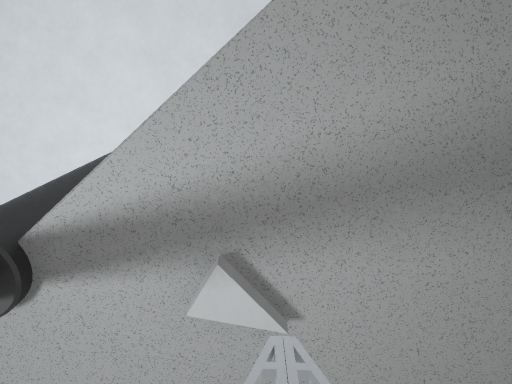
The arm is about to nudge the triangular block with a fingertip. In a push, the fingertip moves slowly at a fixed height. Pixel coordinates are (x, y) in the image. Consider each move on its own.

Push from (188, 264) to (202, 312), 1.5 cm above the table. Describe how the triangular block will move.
It slides, and turns counterclockwise by about 25° (seen from above).

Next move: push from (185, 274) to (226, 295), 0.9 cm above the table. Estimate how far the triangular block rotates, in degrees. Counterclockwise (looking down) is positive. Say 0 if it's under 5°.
0
